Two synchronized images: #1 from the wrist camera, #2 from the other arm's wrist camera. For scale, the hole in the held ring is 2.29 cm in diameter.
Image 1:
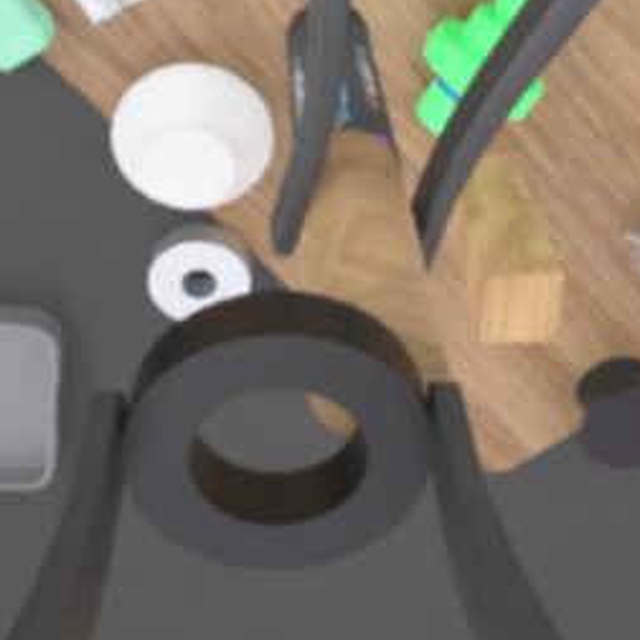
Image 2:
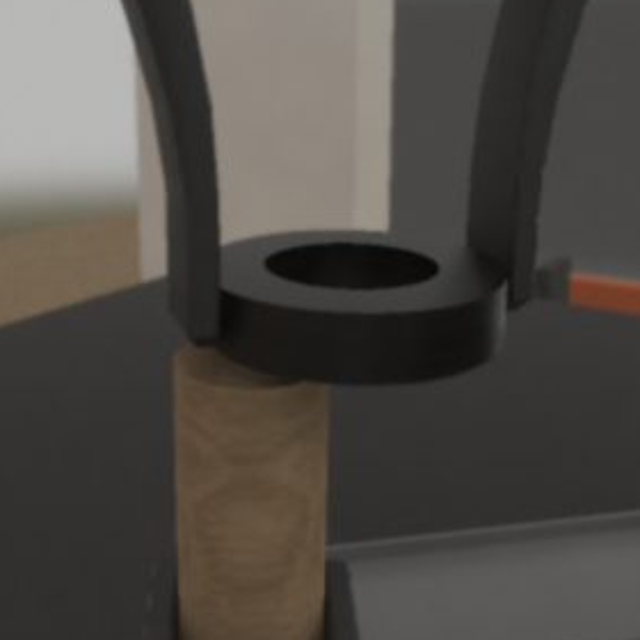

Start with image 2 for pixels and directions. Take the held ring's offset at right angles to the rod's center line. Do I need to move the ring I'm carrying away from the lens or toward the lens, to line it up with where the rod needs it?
I need to move it toward the lens.
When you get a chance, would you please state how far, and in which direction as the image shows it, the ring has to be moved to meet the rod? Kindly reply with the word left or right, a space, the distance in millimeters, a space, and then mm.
left 13 mm
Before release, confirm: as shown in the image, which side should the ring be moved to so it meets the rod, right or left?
Left
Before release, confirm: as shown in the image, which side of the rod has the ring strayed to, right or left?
Right
